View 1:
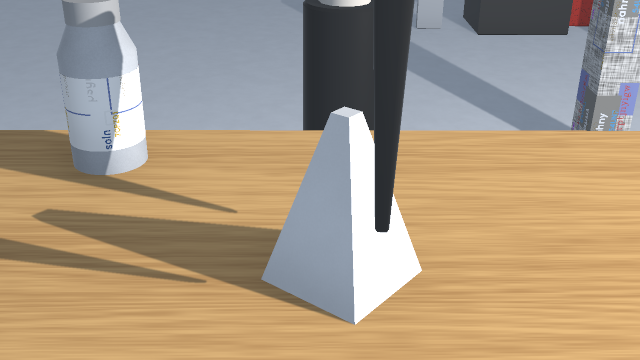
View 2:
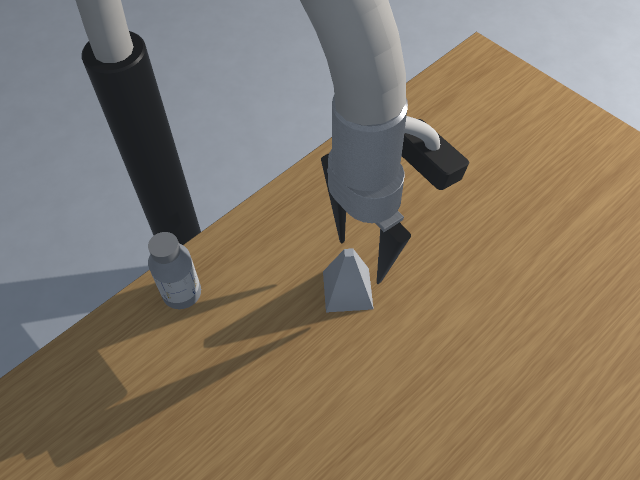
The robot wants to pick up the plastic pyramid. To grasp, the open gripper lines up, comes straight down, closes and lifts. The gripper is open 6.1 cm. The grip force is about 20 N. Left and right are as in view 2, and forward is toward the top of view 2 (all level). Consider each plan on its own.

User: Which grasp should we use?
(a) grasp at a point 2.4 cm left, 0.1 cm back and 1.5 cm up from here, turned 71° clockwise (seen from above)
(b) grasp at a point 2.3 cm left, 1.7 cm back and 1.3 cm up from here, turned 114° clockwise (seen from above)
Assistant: (b)

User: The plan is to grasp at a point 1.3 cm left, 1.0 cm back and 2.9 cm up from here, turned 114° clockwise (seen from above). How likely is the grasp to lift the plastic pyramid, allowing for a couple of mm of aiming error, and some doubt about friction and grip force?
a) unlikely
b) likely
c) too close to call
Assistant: b

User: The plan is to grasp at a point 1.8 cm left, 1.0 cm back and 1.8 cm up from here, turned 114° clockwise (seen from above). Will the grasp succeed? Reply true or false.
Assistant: true

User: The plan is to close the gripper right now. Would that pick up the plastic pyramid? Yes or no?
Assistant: No

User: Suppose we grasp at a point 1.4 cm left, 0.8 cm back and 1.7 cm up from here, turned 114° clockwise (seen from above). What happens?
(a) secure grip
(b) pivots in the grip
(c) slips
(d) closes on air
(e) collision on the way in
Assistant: a

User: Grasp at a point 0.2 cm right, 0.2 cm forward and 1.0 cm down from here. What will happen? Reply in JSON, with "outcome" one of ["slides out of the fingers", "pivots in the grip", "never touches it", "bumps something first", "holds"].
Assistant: {"outcome": "slides out of the fingers"}

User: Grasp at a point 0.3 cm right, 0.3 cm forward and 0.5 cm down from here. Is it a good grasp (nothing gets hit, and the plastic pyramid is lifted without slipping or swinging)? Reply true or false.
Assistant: false

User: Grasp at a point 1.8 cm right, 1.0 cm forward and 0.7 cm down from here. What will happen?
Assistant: The fingers miss it, and close on air.

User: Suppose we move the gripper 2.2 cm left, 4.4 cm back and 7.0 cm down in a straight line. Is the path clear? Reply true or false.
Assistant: false

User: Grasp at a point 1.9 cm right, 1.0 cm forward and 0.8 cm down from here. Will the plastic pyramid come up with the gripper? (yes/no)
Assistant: no

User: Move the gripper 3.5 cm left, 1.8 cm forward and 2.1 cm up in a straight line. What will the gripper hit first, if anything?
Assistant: The plastic pyramid
